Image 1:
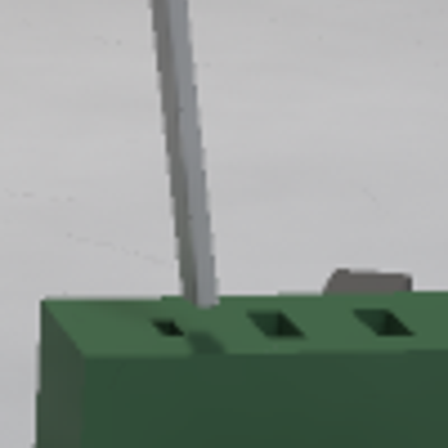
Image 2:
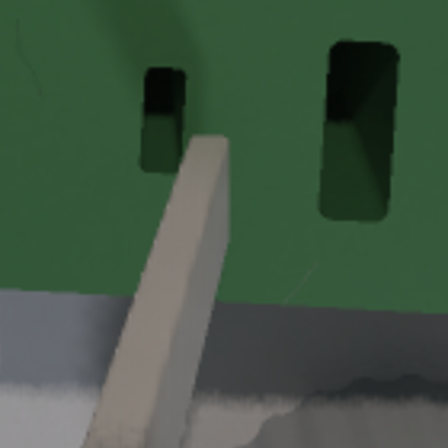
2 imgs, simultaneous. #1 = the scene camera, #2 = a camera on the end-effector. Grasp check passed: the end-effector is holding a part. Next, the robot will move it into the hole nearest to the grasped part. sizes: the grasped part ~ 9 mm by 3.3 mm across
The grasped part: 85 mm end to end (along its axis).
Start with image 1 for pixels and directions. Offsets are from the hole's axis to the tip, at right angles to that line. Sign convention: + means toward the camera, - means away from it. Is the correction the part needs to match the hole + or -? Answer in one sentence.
The correction is -.
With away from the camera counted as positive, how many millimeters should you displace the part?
2.8 mm
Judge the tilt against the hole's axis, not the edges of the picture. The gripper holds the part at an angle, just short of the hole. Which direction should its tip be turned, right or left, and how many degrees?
Left, 9 degrees
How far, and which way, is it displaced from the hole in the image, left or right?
4.7 mm right
